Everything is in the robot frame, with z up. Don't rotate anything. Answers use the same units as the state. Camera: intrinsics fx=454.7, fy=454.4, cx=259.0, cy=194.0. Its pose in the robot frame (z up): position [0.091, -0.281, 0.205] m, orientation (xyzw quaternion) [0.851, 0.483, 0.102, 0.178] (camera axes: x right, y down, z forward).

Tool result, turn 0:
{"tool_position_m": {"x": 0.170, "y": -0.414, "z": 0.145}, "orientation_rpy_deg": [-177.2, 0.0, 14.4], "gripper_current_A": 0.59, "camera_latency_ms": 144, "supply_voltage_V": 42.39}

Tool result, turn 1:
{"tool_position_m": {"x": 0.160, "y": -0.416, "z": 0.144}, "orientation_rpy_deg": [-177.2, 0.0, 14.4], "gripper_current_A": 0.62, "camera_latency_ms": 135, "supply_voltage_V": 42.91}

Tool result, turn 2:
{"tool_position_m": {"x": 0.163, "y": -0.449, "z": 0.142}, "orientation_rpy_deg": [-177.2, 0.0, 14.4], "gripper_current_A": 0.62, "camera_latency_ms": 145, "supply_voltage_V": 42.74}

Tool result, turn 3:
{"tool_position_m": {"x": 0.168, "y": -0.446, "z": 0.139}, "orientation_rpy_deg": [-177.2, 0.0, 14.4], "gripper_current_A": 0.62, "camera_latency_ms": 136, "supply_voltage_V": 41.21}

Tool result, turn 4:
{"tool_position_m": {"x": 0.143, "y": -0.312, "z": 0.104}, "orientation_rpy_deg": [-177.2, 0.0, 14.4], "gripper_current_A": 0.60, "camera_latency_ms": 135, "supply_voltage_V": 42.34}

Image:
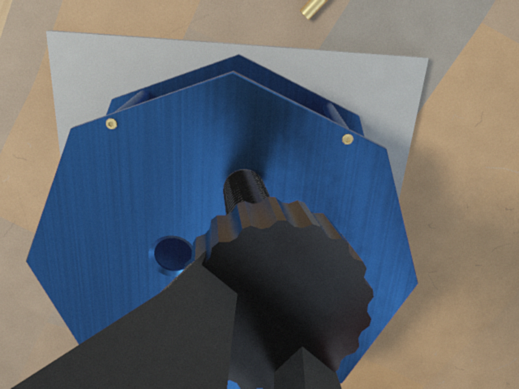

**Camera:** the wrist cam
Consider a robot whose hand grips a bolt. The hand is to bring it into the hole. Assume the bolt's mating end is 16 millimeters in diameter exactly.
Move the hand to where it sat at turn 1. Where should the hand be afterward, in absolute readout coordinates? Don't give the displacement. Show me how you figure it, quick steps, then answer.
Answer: Now at {"x": 0.143, "y": -0.312, "z": 0.104}
Move by {"x": 0.017, "y": -0.104, "z": 0.040}
x: 0.143 + 0.017 = 0.160
y: -0.312 - 0.104 = -0.416
z: 0.104 + 0.040 = 0.144
=> {"x": 0.160, "y": -0.416, "z": 0.144}

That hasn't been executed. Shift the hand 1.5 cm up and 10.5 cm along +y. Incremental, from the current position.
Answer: {"x": 0.000, "y": 0.105, "z": 0.015}

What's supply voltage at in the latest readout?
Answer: 42.34 V
